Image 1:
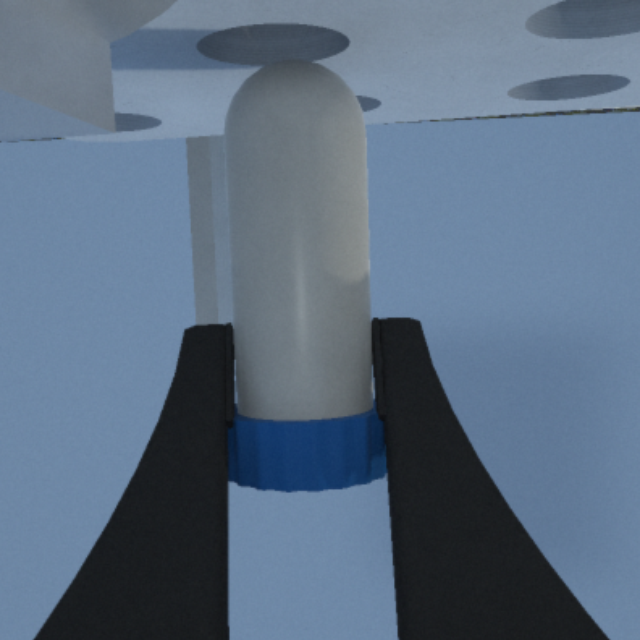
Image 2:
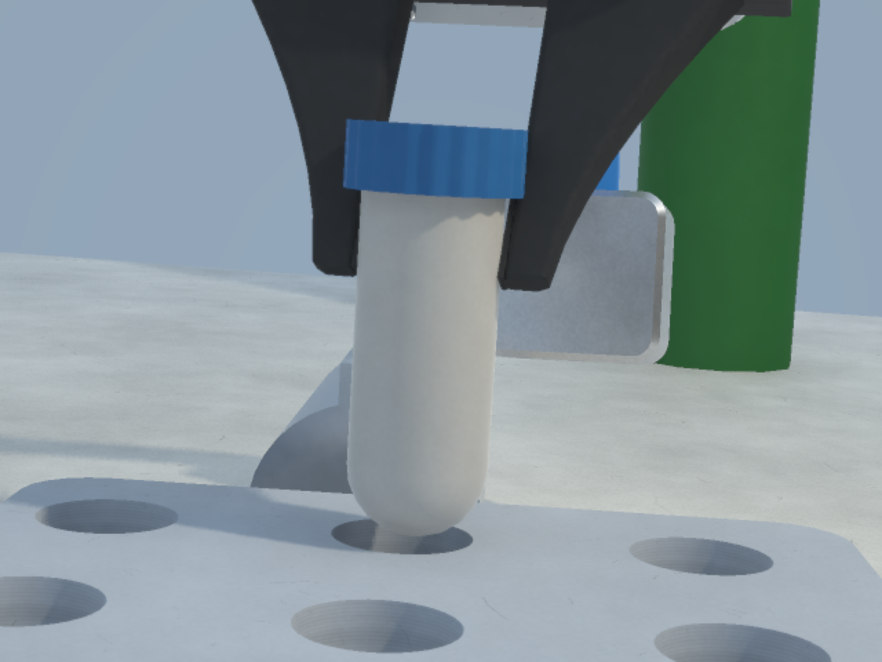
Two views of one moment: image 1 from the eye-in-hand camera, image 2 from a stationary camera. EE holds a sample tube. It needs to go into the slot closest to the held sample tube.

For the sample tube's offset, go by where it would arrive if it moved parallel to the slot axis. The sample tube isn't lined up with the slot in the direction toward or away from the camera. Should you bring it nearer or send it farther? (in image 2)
Farther
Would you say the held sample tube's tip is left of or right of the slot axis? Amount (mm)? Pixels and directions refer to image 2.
right, 1.6 mm
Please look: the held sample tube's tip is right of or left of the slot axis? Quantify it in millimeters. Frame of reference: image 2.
right, 1.6 mm
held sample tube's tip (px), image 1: [292, 62]
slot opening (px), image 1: [273, 46]
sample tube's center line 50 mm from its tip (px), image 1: [306, 423]
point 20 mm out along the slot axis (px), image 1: [279, 201]
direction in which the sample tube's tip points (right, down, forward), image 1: [-0.04, -0.99, -0.14]
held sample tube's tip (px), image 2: [413, 533]
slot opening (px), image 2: [402, 535]
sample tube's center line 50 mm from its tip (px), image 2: [434, 174]
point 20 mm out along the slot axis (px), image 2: [409, 397]
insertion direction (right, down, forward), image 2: [-0.06, 0.99, 0.12]
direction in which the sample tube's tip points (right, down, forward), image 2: [-0.06, 0.99, 0.12]
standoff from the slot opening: 1.4 mm
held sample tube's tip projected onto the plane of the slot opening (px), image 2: [412, 542]
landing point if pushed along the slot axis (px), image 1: [291, 52]
